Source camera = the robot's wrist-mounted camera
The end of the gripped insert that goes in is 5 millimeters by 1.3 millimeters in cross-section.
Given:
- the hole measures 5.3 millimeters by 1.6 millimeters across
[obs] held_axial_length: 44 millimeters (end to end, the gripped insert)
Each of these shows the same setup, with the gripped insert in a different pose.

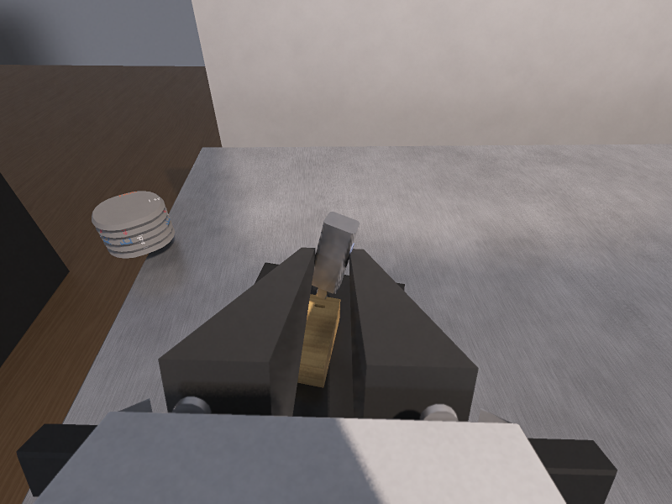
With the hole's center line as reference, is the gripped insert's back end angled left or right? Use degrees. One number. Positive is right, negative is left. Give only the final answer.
11
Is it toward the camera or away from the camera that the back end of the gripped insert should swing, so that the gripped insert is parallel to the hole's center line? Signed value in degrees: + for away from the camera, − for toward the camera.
0
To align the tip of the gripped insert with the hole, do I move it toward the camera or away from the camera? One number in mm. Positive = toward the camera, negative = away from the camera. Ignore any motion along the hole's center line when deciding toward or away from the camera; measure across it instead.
1.4
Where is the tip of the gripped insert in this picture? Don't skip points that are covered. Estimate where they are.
(321, 296)
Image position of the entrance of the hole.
(320, 306)
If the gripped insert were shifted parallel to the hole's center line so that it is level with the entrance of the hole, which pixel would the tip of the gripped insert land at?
(321, 303)
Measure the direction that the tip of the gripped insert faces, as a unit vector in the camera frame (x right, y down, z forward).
[-0.21, 0.74, 0.64]

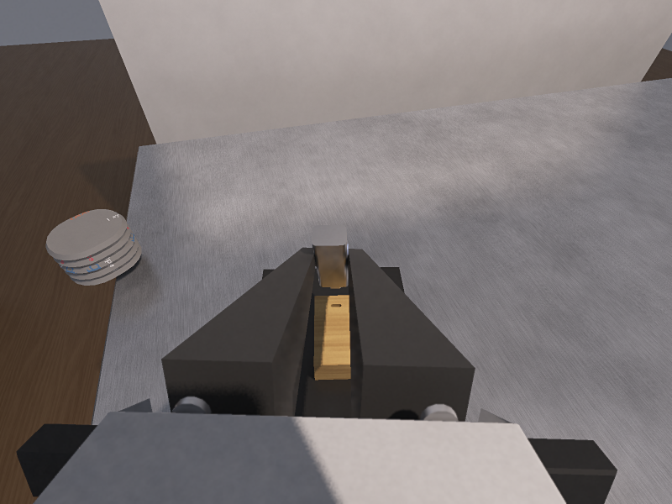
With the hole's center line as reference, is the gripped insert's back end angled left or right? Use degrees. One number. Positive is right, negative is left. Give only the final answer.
-3
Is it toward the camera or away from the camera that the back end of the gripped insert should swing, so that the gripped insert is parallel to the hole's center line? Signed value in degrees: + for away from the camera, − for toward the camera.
11
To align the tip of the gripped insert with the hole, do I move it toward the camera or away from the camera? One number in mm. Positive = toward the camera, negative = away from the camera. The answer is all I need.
2.3
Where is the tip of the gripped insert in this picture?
(335, 287)
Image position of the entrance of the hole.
(336, 305)
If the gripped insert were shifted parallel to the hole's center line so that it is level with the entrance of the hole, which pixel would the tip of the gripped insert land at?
(334, 301)
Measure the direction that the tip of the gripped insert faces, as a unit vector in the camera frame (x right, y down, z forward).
[0.05, 0.53, 0.84]

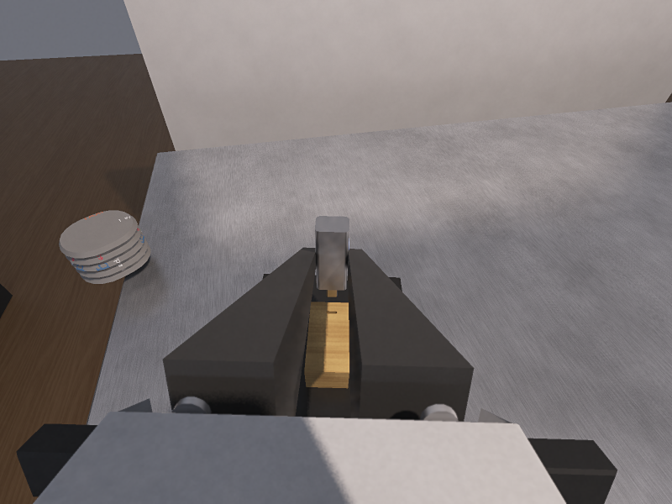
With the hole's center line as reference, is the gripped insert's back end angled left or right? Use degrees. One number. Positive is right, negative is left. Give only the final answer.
0
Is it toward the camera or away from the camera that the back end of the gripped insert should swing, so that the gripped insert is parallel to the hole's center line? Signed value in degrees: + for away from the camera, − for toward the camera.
0
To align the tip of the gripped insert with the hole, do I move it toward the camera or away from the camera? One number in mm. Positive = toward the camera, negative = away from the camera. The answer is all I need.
0.0
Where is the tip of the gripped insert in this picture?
(331, 295)
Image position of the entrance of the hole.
(331, 312)
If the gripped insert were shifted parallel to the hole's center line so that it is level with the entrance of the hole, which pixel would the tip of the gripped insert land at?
(331, 312)
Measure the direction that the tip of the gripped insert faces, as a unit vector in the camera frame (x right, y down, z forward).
[-0.01, 0.71, 0.70]

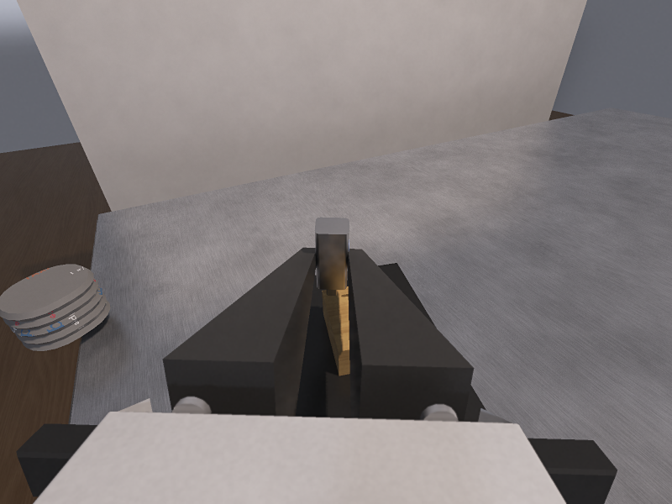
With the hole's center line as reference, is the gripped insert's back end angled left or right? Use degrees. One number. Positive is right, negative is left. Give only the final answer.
2
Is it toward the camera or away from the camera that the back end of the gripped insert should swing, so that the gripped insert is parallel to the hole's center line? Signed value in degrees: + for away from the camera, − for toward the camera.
12
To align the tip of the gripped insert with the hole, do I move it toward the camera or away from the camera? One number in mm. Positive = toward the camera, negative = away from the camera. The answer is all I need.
0.1
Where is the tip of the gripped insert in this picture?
(331, 294)
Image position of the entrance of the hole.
(346, 295)
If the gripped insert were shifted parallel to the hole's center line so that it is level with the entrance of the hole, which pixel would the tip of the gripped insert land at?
(331, 295)
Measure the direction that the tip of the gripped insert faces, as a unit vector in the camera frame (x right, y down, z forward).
[-0.01, 0.68, 0.73]

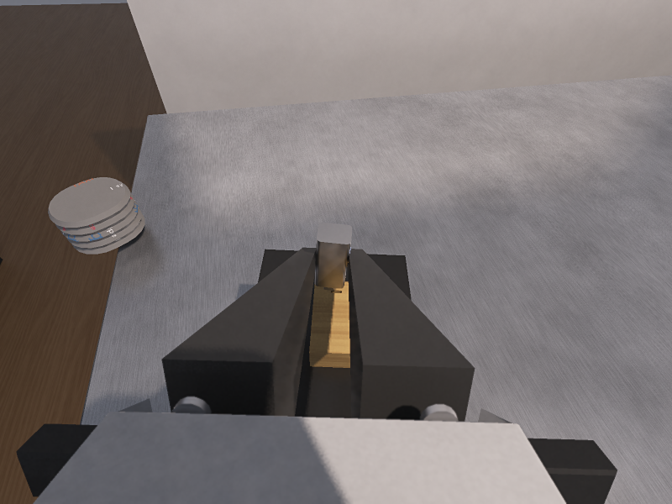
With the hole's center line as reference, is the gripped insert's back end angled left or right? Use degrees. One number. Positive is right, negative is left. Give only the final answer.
2
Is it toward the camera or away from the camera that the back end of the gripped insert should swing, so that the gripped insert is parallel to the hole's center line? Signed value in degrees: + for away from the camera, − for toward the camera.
6
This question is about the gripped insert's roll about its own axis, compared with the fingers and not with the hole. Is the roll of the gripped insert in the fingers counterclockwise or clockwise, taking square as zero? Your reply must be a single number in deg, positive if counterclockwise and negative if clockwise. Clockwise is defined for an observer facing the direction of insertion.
-3
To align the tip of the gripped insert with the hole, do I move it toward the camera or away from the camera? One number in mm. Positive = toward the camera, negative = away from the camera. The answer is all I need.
0.0
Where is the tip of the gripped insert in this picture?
(328, 288)
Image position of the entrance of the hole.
(336, 291)
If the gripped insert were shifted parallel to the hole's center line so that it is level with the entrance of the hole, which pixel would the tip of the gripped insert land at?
(328, 291)
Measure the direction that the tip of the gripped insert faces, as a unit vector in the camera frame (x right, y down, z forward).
[-0.07, 0.56, 0.82]

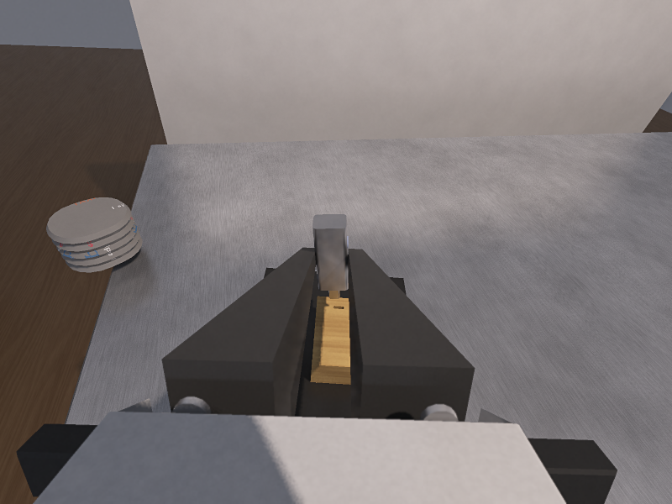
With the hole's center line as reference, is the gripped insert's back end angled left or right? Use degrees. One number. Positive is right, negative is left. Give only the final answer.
-7
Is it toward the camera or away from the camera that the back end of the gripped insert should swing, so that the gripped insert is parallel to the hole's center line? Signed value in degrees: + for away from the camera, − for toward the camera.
-1
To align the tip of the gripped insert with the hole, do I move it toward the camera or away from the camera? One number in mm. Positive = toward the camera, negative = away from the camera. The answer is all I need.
-2.4
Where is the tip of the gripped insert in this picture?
(334, 297)
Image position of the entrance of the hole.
(338, 307)
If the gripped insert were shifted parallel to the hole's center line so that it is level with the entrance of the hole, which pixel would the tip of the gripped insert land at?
(332, 310)
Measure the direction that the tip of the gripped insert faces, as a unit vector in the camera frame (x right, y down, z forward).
[0.04, 0.75, 0.66]

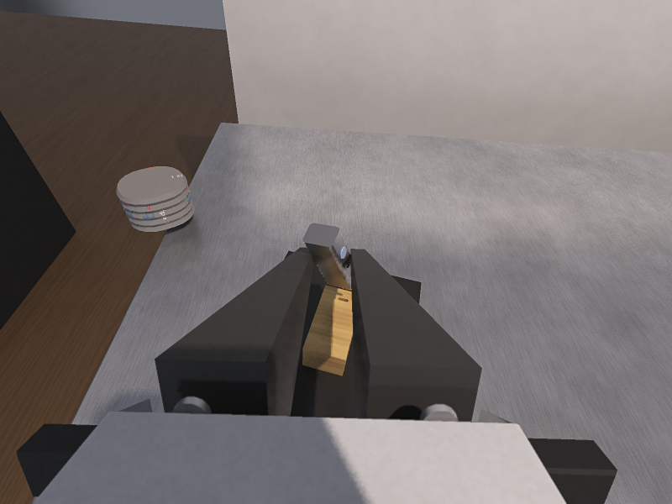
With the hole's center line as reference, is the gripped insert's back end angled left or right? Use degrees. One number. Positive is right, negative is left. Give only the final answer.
-17
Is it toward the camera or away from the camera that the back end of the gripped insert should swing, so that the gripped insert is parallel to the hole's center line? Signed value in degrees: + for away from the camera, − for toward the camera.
13
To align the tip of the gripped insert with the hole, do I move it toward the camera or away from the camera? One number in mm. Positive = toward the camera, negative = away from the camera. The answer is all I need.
-0.1
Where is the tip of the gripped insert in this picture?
(347, 288)
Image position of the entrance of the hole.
(342, 299)
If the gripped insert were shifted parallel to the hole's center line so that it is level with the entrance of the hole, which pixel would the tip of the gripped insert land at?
(345, 300)
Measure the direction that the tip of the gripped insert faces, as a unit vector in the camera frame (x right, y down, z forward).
[0.25, 0.54, 0.80]

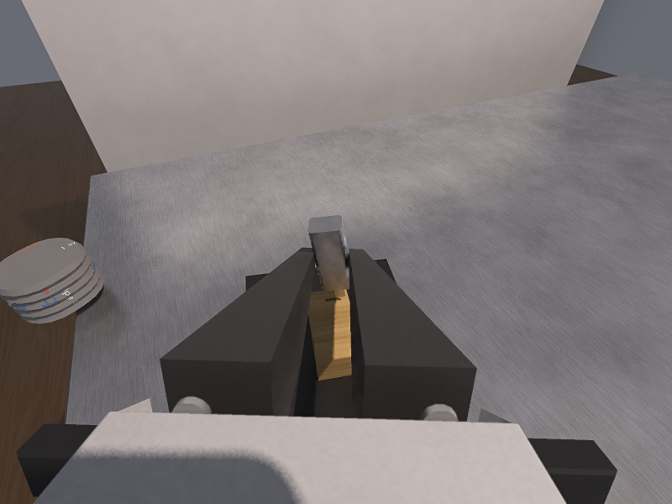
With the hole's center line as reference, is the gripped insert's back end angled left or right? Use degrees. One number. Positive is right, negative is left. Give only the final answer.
-8
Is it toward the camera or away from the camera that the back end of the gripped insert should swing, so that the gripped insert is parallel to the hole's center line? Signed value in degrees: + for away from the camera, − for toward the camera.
1
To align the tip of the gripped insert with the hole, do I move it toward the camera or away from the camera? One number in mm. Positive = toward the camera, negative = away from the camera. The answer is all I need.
-0.5
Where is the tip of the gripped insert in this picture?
(339, 295)
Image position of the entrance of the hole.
(330, 299)
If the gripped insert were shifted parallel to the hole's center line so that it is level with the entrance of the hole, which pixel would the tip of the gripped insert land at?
(339, 300)
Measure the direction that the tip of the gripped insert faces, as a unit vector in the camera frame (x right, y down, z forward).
[0.14, 0.71, 0.69]
